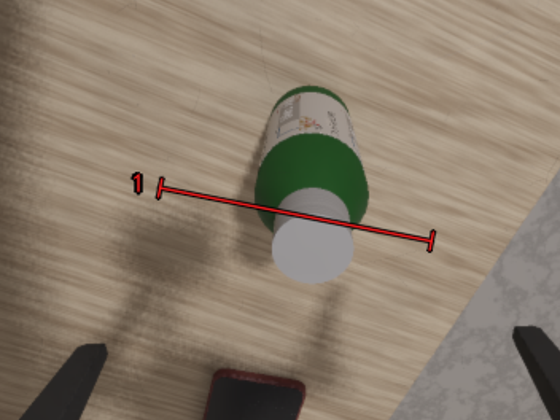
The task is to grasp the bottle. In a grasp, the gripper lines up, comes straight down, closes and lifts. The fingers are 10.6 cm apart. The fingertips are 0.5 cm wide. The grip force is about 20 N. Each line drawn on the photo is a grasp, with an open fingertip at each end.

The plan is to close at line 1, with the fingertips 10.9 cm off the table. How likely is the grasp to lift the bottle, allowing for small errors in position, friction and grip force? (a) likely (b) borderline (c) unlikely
a
